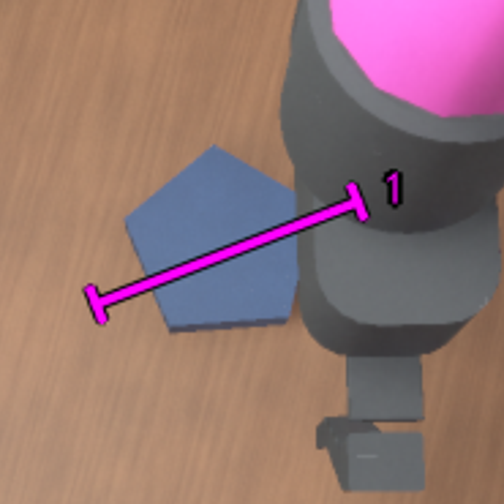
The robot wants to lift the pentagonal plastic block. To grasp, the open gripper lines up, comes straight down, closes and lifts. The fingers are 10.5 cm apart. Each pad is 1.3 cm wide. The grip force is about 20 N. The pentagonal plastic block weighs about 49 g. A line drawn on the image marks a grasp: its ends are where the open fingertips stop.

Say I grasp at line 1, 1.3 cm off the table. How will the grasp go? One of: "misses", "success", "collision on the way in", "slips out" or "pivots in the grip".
success
